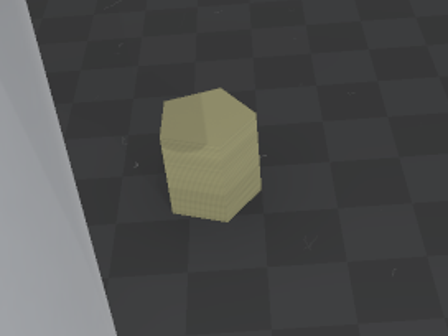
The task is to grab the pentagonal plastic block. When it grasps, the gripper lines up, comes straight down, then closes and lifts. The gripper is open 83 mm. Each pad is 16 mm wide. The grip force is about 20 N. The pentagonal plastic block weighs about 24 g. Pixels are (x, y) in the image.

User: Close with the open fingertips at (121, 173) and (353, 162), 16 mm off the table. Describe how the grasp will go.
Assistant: It's held firmly, and lifts cleanly.
